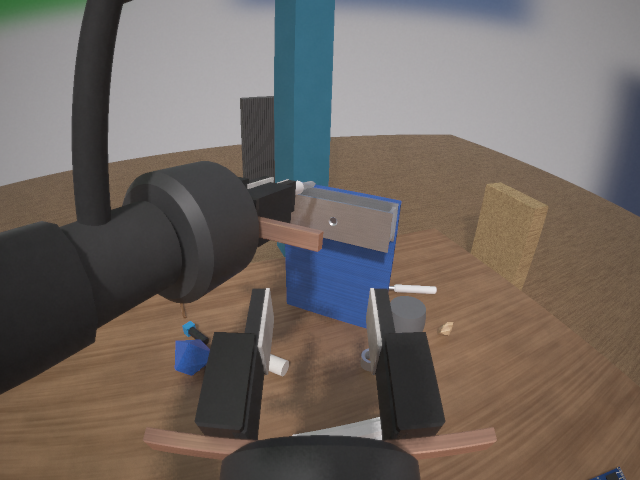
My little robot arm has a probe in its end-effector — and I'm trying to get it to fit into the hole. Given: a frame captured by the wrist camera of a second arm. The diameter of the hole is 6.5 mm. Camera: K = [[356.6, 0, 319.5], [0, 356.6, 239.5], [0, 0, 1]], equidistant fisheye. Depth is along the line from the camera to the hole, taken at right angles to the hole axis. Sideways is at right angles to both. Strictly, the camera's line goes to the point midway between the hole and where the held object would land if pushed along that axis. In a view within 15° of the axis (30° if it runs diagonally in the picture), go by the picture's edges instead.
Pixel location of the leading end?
(315, 183)
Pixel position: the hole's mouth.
(332, 221)
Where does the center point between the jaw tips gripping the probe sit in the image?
(279, 192)
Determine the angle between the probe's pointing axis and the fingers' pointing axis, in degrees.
5 degrees
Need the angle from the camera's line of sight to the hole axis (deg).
33 degrees
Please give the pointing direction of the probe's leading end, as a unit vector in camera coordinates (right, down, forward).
[0.37, -0.23, 0.90]
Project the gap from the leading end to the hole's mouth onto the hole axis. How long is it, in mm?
12.0 mm
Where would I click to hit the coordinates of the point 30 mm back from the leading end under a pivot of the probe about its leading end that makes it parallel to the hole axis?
(299, 194)
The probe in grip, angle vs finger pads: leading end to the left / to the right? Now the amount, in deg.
Left, 1 degree
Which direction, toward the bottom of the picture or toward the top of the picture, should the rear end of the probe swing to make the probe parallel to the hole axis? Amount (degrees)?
Down, 7 degrees
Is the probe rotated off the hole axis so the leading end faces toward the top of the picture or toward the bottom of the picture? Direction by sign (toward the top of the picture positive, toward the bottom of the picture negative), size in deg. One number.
-7
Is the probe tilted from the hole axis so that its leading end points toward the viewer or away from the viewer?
Away
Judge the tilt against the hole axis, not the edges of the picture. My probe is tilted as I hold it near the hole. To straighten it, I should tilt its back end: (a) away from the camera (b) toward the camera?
a
